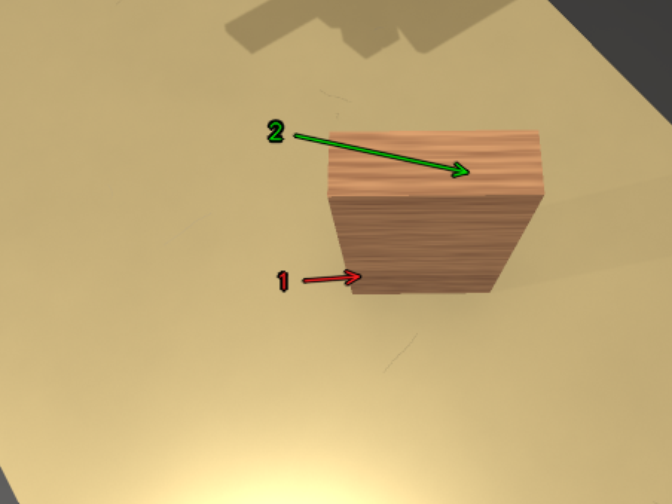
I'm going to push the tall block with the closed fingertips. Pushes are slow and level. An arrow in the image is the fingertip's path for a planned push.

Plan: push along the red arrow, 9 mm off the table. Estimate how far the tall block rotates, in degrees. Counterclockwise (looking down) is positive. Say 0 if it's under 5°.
0
